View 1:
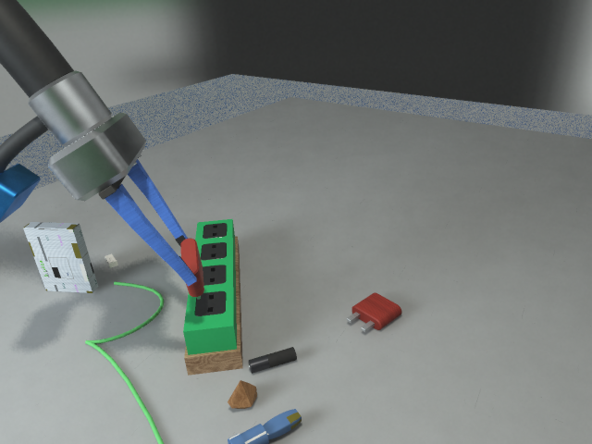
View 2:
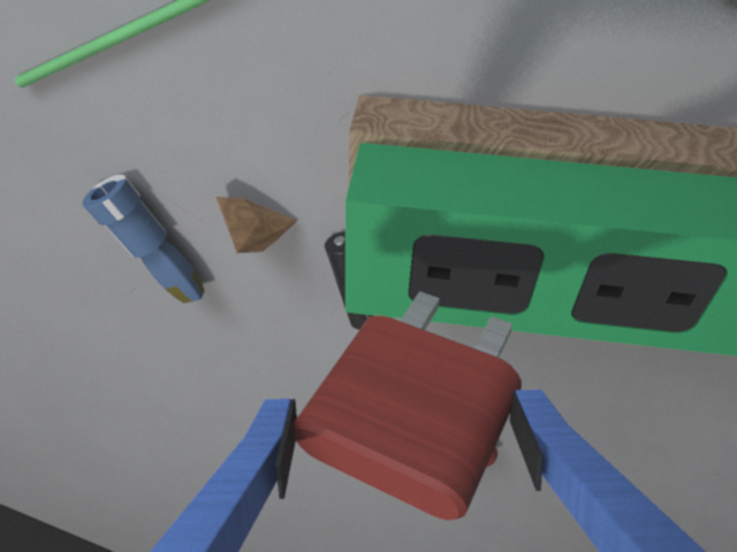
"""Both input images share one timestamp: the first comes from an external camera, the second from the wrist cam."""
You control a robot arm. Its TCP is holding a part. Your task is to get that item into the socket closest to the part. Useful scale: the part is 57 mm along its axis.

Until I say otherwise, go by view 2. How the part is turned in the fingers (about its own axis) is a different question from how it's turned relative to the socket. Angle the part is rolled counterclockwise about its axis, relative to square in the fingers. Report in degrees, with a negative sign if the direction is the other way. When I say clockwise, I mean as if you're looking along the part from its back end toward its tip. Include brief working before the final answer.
Across its tip, its midline runs from [420, 295] to [512, 327]
Square in the fingers, that would run from [420, 295] to [512, 327]
So it's rolled about 0°
Final answer: 0
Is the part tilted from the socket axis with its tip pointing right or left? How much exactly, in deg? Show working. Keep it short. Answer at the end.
Tip at [464, 310]
50 mm back along its center line: [385, 449]
If it were straight, that would be at [460, 471]
The difference has a component of 75.8 px left
At about 4.27 px/mm, that's 75.8 / 4.27 = 17.8 mm
Its back end leans asin(17.8 / 50) = 21° that way, so its tip points right
Final answer: 21° right
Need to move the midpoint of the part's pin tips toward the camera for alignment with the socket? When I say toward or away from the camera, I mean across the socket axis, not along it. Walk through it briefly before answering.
View 2: tip at [464, 310], socket at [473, 276]
View 1: tip at [198, 288], socket at [210, 303]
Let g be the gap along the axis, d the offset away from view 2's camera, and s the offset to the right in view 2
s ≈ -2.2 mm
In view 2 it looks 9.8 mm out along the axis: 0.71 g + 0.71 d + 0.01 s = 9.8
In view 1 it looks -10.2 mm across the axis (right is positive): 1.0 d + 0.01 s = -10.2
Solving: g = 24.0 mm, d = -10.2 mm
Final answer: No
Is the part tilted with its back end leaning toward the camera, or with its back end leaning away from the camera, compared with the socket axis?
Toward
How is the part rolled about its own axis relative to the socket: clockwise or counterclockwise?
Counterclockwise
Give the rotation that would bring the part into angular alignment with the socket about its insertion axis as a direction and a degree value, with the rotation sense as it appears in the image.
clockwise 4 deg
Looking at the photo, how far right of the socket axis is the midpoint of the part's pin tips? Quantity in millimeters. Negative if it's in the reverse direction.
-2.2
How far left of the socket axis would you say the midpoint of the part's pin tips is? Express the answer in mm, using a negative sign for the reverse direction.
2.2
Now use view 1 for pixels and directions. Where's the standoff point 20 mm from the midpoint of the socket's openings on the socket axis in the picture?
[208, 288]
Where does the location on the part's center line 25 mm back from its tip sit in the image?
[194, 274]
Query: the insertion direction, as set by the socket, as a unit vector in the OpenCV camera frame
[0.05, 0.88, 0.47]
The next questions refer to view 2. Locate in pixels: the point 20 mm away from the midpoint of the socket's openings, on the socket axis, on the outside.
[472, 323]
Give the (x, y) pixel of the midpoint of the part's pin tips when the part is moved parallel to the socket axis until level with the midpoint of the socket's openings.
[466, 253]
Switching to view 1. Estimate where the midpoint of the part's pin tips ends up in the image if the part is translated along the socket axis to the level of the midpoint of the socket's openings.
[201, 306]
